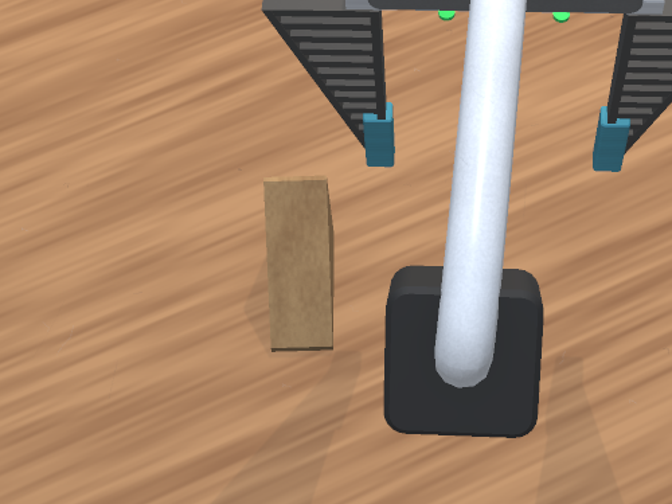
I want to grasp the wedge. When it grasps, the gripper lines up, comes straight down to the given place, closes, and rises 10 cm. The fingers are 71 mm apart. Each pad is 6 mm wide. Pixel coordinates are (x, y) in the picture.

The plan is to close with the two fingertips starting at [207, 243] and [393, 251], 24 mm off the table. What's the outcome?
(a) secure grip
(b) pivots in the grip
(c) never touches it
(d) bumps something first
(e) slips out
a
